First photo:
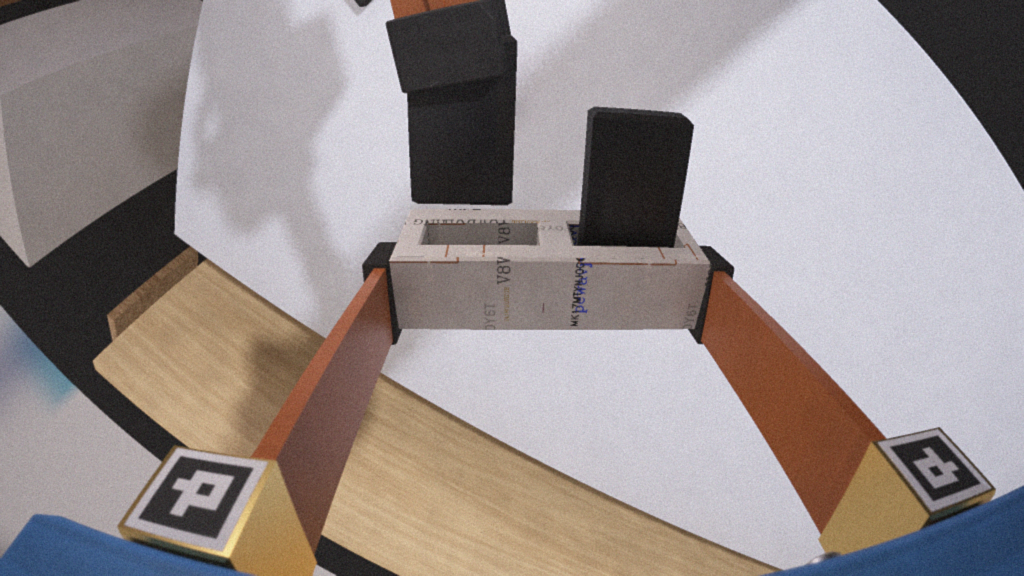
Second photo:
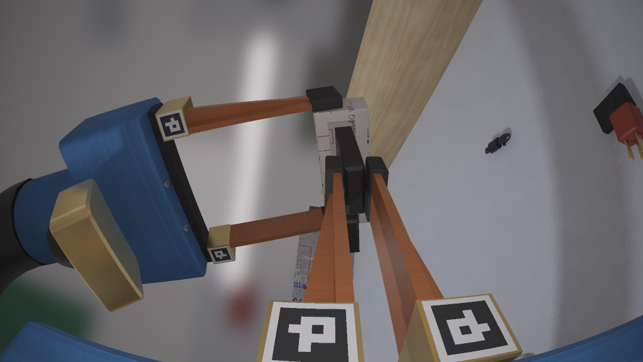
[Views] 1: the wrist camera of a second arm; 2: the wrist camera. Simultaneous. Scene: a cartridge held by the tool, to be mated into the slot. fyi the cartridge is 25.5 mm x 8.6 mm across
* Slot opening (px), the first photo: (481, 231)
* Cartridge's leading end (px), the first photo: (463, 200)
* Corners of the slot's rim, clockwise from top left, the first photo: (427, 220), (537, 221), (540, 244), (420, 243)
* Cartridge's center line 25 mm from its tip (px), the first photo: (462, 105)
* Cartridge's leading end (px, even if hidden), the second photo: (343, 147)
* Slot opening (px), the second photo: (342, 147)
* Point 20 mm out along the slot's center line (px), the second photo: (346, 164)
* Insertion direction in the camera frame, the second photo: [-0.02, -0.55, 0.84]
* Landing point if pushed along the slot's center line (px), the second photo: (342, 140)
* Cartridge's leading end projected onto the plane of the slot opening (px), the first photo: (464, 231)
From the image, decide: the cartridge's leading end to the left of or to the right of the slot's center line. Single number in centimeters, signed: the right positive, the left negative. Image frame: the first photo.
-0.46
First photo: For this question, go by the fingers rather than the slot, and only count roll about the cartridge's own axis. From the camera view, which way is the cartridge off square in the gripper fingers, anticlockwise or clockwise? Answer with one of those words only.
anticlockwise
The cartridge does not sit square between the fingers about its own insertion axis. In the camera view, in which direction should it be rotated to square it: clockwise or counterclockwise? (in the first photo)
Clockwise
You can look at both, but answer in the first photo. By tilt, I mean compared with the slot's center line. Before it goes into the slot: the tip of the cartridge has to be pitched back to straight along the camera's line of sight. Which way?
Away from the lens
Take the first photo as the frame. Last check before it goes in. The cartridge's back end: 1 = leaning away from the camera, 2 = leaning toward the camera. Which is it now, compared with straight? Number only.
1
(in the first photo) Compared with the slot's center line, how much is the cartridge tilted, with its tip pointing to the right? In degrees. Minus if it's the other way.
-1
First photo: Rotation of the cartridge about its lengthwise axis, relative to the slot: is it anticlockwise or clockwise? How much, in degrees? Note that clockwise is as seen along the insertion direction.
Clockwise, 1°
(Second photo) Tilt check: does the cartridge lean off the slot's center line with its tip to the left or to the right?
Left
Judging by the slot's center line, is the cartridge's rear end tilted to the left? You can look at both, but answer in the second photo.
No
